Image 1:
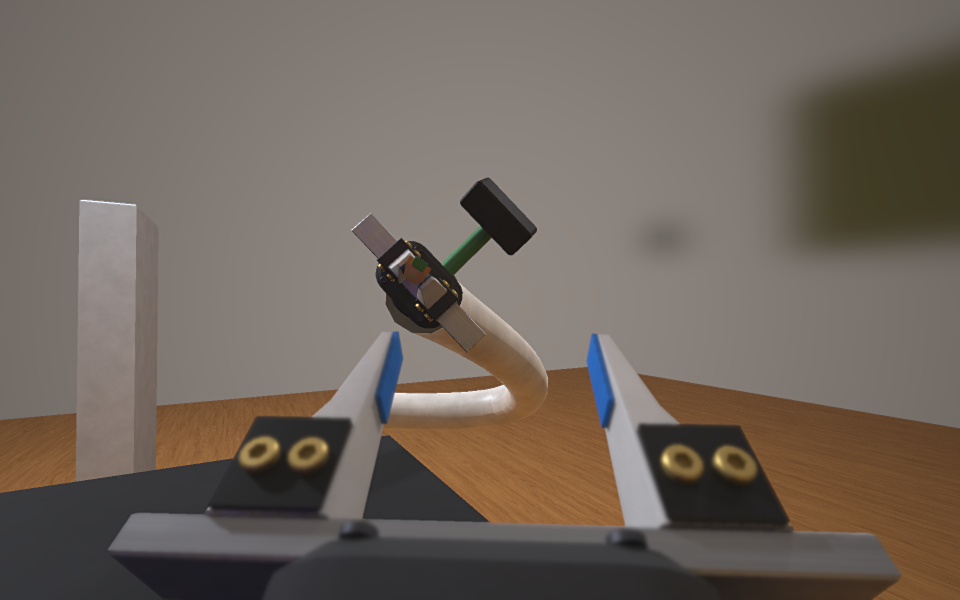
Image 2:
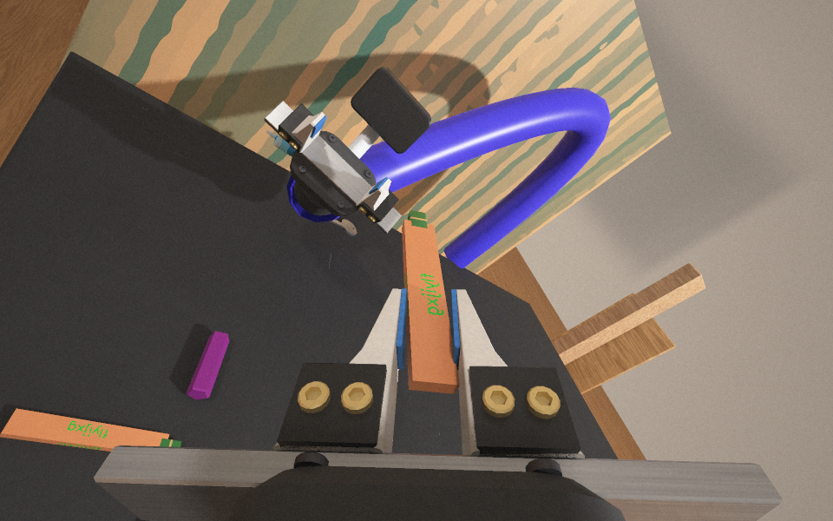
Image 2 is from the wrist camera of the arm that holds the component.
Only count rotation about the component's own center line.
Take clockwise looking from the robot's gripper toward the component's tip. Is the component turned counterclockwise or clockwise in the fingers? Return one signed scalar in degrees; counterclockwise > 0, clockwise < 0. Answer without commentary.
-16
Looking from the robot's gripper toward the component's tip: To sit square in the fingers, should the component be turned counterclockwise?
Yes
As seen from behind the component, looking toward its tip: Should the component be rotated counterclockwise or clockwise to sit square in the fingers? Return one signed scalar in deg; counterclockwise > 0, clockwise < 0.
16
